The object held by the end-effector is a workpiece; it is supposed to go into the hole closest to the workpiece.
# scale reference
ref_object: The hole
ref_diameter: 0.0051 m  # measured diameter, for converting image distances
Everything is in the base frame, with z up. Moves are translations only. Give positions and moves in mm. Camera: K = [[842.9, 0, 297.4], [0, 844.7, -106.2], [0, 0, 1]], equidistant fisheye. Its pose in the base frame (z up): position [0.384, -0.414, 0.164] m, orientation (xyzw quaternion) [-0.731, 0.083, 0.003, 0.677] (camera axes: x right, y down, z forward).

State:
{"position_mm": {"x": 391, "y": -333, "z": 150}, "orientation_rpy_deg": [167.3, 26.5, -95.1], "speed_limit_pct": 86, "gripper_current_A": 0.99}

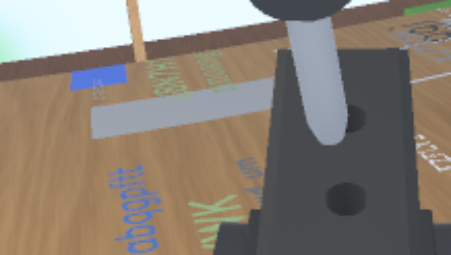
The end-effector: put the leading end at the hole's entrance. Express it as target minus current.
{"x": 2, "y": 5, "z": -10}
